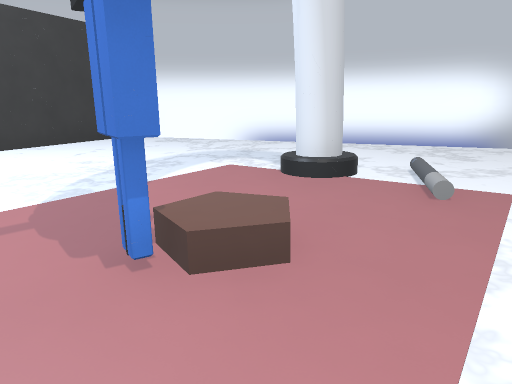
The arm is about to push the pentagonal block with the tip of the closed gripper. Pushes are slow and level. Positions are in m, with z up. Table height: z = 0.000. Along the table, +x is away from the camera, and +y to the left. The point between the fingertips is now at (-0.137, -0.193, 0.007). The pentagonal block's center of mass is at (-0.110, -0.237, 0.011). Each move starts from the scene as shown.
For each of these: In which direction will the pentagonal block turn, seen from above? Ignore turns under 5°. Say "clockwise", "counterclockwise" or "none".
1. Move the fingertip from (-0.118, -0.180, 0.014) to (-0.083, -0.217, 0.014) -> clockwise
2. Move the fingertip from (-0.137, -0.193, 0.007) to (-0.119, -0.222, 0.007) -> none
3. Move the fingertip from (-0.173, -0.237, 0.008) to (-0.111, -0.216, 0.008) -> clockwise
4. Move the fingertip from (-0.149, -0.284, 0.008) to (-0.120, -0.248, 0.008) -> none
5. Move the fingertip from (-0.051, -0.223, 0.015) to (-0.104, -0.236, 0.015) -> none
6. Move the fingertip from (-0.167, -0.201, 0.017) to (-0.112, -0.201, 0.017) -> clockwise
